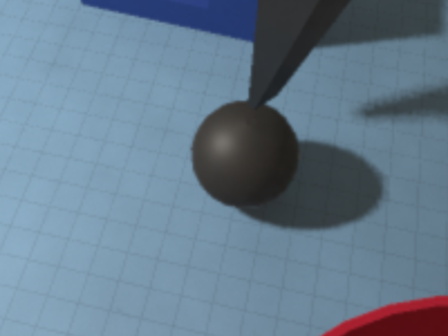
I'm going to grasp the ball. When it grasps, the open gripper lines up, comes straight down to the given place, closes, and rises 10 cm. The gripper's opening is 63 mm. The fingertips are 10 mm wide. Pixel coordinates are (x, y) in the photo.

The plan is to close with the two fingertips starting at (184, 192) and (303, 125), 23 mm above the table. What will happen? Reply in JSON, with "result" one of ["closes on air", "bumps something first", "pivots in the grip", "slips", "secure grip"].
{"result": "secure grip"}
